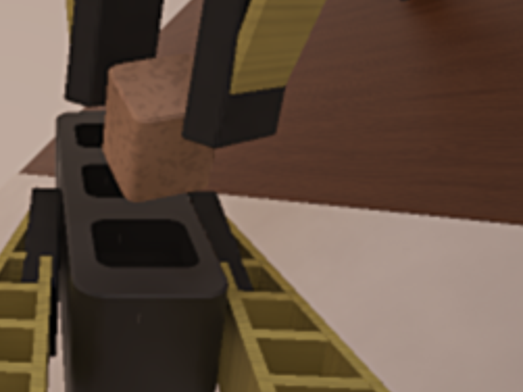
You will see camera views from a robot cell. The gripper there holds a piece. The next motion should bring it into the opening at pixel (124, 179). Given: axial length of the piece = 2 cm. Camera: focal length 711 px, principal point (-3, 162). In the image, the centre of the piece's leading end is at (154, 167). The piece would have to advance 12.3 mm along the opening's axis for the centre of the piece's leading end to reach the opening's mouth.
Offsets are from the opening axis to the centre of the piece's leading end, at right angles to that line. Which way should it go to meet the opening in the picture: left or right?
Left

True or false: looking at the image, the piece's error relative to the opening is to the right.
True

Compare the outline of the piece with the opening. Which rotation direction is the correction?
Clockwise

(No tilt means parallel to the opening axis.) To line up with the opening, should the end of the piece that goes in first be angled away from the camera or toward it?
toward

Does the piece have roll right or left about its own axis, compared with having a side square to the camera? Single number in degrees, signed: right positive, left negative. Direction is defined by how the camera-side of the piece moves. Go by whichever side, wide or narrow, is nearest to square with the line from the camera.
27

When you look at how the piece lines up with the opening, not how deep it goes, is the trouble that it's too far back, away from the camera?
No

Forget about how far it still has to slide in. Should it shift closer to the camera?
No

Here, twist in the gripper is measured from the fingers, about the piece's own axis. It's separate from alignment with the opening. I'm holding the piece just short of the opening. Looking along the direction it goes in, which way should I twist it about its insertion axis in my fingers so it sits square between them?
Counterclockwise

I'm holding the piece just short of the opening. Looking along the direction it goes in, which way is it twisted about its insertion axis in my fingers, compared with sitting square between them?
Clockwise

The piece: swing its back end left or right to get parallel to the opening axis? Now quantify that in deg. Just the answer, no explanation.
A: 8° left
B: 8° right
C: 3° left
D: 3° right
C

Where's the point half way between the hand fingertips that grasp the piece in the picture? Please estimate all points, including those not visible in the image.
(163, 116)

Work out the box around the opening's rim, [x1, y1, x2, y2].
[79, 163, 173, 198]

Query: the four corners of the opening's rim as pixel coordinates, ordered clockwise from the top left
(79, 163), (158, 163), (173, 197), (85, 198)

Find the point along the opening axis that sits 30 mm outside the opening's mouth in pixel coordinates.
(130, 50)

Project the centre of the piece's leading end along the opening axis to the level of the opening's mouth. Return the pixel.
(150, 223)
